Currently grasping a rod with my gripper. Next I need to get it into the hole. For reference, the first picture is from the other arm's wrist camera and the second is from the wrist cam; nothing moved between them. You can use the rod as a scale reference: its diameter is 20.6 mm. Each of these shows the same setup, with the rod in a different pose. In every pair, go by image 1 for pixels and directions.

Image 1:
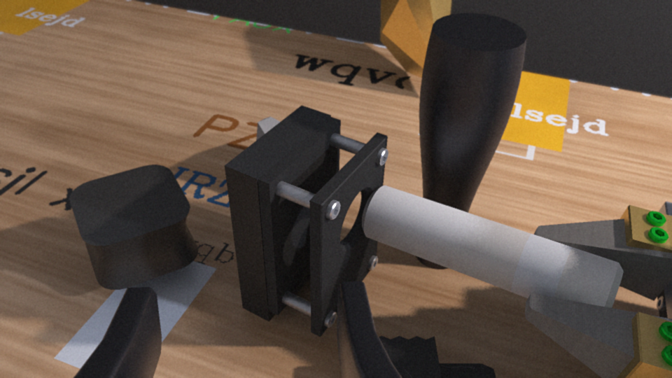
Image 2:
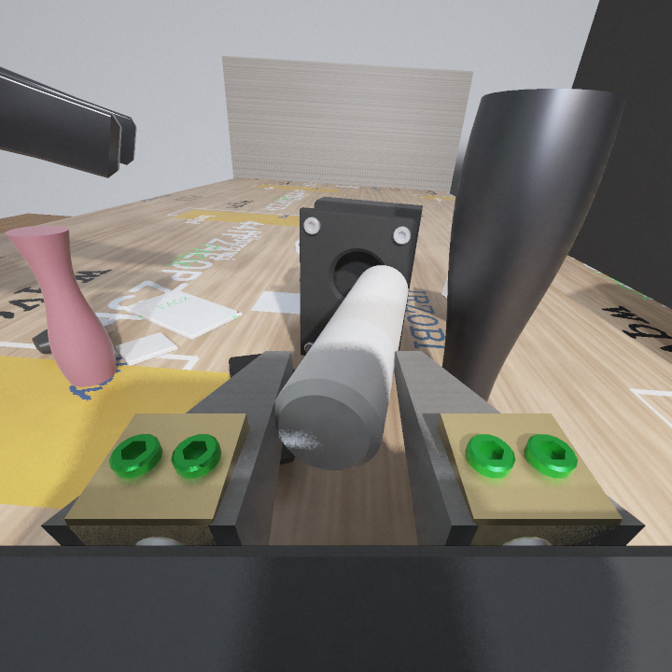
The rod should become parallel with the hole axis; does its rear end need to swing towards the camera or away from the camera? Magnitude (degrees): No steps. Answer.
away, 3°

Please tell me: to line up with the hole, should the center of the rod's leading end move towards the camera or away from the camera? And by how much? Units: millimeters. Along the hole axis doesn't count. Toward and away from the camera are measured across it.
towards, 9.3 mm

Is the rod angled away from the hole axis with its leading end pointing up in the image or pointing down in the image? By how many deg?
down, 2°

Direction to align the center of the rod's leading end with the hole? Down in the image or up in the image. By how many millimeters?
down, 5.2 mm

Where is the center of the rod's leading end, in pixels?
[372, 210]

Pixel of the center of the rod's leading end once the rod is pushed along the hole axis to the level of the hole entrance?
[370, 209]

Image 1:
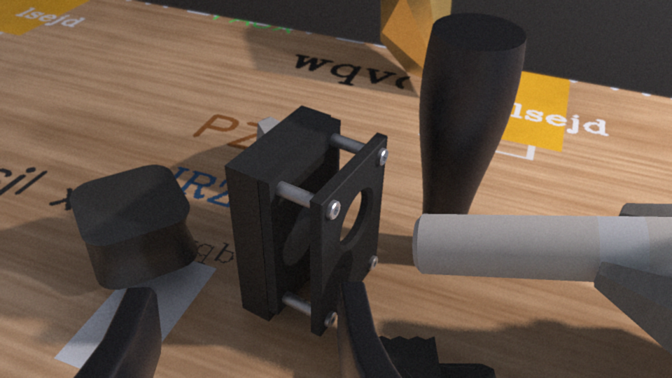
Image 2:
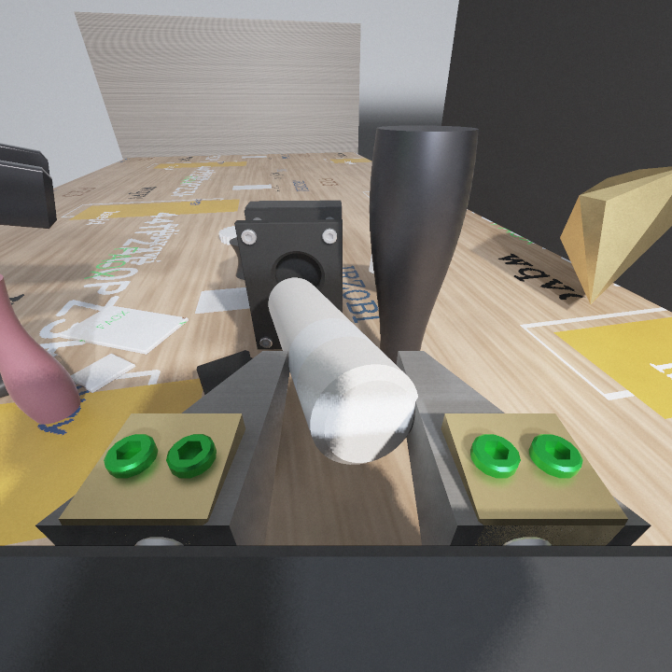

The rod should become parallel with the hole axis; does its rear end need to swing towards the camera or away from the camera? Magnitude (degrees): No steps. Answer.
towards, 1°

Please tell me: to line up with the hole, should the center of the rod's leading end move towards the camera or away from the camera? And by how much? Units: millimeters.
towards, 0.3 mm

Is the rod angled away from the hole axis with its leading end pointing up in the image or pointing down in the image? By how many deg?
down, 20°

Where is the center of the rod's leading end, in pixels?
[417, 243]

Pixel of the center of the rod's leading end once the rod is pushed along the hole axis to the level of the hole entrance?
[357, 219]

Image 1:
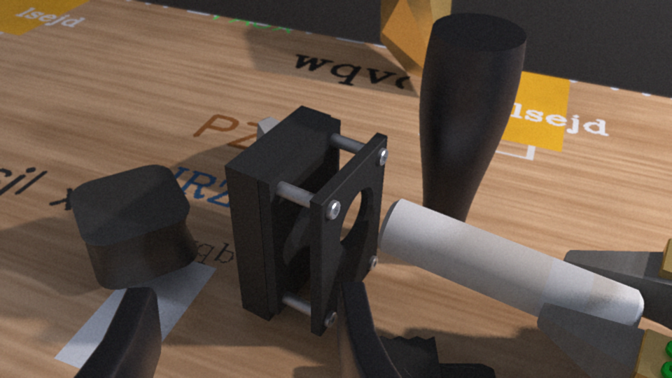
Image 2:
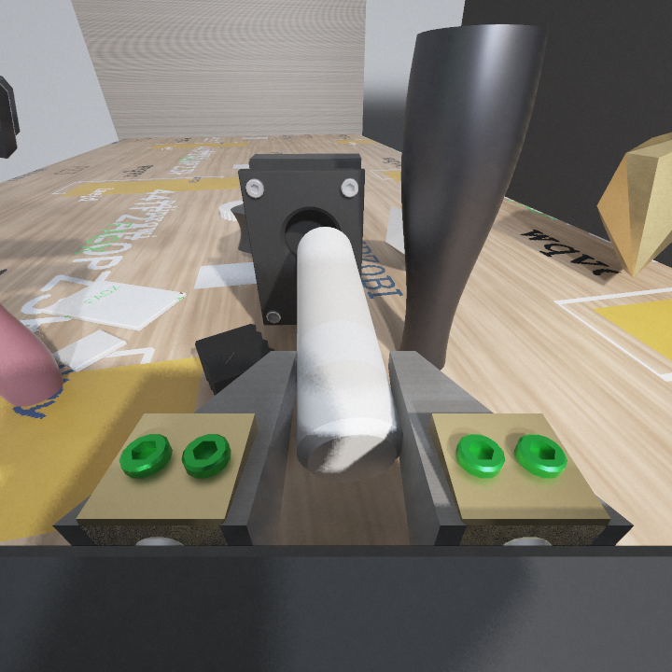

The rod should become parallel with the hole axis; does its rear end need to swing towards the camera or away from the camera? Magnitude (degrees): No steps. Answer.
towards, 6°

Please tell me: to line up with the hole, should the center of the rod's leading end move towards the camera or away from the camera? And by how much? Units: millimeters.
towards, 4.8 mm

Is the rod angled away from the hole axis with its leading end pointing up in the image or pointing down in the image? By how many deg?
0°

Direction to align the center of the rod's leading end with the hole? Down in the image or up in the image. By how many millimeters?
down, 2.7 mm

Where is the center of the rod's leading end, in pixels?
[387, 223]

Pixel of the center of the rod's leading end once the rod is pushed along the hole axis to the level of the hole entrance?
[364, 213]

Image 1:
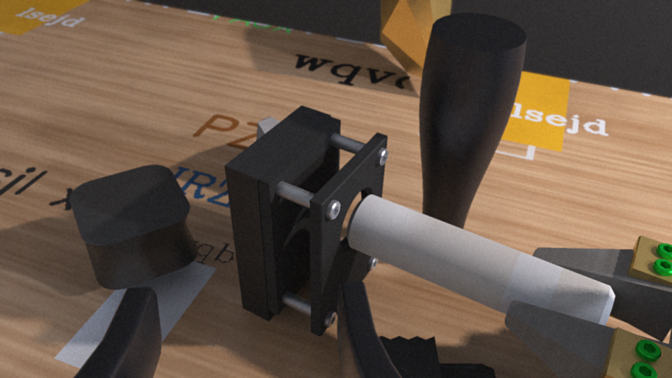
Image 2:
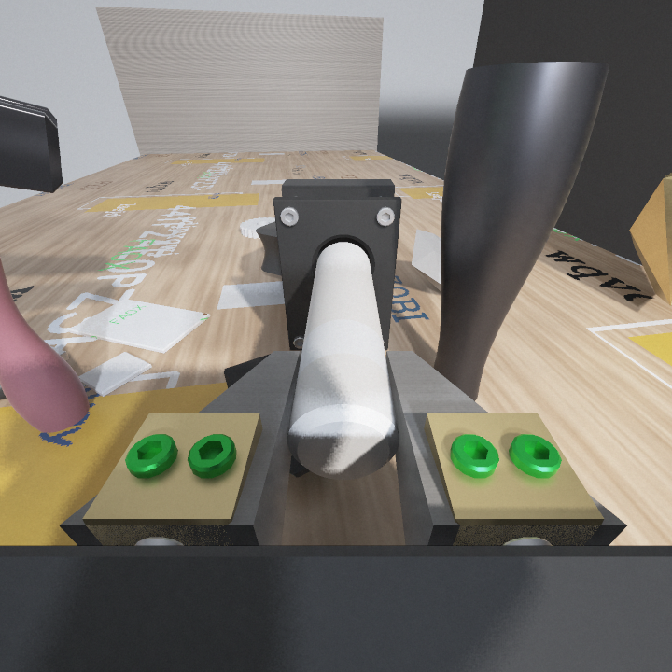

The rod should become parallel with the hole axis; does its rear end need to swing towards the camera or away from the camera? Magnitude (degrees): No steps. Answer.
0°

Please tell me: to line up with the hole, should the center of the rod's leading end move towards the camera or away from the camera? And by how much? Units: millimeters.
0.0 mm

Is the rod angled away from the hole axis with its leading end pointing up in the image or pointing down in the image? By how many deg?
0°

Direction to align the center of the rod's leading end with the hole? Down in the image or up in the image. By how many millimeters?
0.0 mm

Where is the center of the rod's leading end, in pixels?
[357, 219]

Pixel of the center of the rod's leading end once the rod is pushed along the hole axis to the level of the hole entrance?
[357, 219]

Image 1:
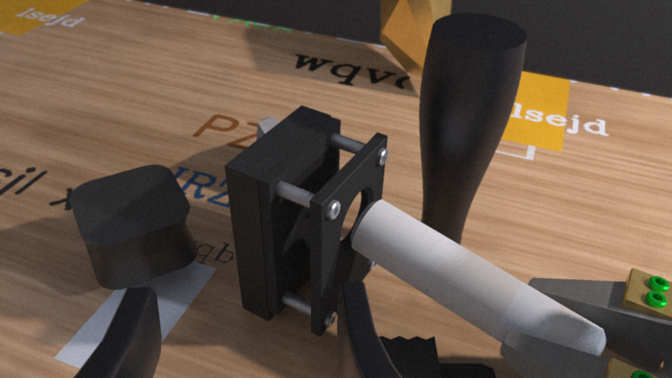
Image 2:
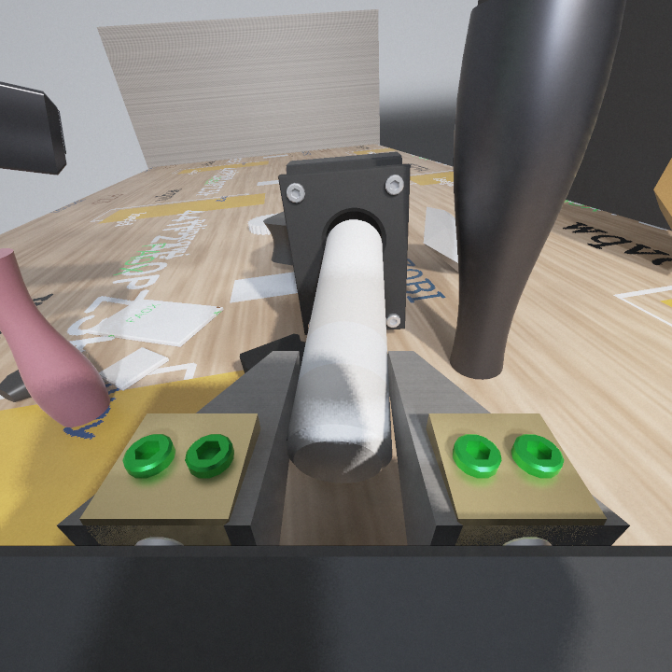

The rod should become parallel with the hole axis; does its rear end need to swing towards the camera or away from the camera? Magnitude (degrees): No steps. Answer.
towards, 3°

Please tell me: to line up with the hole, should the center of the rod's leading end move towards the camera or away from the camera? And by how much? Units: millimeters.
0.0 mm

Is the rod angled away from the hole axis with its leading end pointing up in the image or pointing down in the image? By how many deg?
up, 9°

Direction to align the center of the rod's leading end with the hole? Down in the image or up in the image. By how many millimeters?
0.0 mm

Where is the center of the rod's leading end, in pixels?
[363, 221]

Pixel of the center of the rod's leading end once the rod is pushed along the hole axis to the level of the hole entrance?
[357, 219]

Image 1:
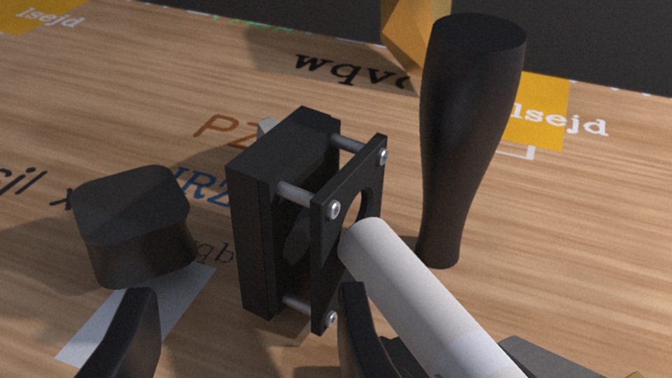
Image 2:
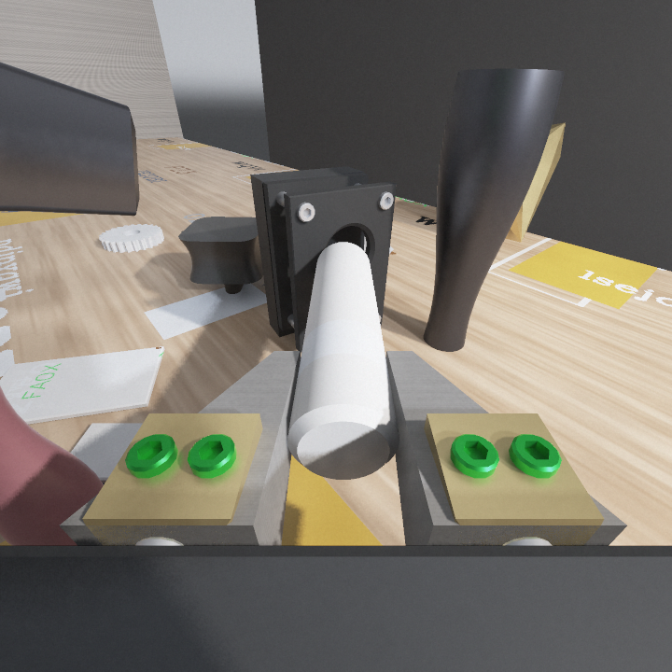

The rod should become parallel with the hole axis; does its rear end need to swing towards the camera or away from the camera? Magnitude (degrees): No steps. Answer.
away, 24°

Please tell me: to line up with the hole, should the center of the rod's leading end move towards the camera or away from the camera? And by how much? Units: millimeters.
away, 2.4 mm

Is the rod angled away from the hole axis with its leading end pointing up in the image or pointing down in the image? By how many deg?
up, 21°

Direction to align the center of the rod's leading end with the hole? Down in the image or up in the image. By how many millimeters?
up, 5.7 mm

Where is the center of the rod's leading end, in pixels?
[360, 237]

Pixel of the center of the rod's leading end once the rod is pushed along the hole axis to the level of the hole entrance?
[349, 233]
